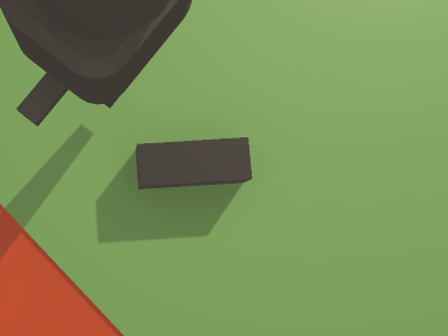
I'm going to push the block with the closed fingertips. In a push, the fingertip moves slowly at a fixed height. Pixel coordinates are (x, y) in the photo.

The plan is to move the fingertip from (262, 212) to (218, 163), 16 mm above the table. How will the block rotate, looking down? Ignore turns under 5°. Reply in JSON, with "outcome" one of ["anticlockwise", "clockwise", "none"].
{"outcome": "anticlockwise"}
